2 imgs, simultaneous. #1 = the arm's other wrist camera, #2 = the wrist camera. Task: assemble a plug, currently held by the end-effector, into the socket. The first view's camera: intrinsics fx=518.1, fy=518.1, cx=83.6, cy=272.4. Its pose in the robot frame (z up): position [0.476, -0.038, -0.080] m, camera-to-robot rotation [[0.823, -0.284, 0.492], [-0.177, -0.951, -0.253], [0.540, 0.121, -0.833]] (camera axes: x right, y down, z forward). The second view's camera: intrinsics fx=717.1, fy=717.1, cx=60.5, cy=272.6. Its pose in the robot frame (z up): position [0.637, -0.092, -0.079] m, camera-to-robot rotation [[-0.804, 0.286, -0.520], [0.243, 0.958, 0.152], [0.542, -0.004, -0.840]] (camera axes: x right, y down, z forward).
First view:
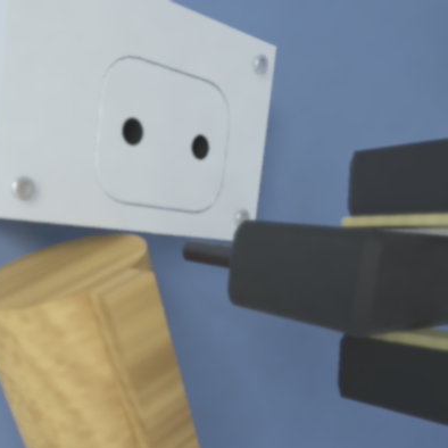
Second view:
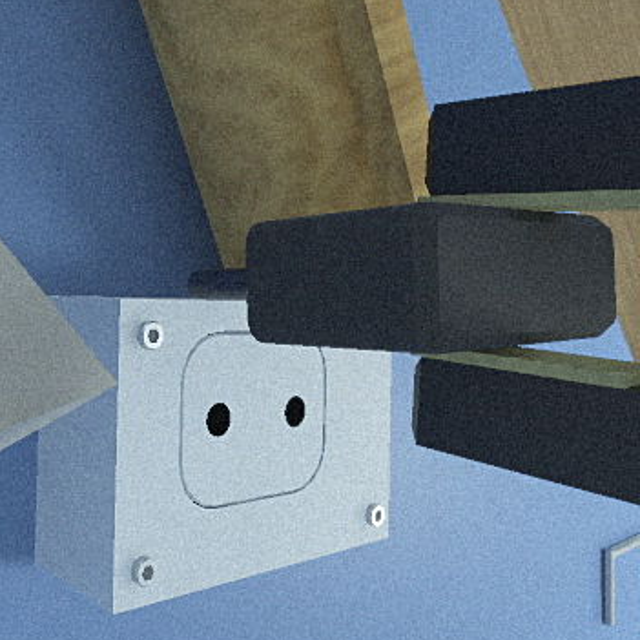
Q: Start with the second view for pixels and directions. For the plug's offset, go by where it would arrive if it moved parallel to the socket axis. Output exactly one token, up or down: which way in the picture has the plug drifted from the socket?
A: up

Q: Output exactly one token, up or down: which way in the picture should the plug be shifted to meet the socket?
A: down

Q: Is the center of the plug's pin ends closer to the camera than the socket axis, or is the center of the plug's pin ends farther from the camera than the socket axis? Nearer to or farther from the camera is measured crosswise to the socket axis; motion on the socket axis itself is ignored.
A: closer

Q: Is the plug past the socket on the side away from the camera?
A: No

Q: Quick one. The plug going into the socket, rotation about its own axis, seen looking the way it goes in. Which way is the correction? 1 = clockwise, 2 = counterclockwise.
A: 1

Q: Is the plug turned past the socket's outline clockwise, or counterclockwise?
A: counterclockwise

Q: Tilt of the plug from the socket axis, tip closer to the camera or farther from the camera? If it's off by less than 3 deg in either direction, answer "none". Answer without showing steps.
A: none

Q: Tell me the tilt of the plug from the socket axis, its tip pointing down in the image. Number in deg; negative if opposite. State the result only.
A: +1.4
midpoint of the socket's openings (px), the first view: (168,139)
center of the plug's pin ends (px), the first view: (219,251)
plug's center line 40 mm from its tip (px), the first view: (421,281)
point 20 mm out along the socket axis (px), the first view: (243,129)
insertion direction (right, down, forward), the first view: [-0.54, -0.12, 0.83]
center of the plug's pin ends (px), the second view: (242,284)
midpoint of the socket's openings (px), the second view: (258,415)
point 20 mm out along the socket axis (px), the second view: (362,437)
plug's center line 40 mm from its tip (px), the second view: (515,277)
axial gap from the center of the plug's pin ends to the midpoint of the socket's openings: 7 mm
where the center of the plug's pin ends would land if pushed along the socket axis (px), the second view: (210,283)
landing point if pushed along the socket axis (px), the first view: (197,248)
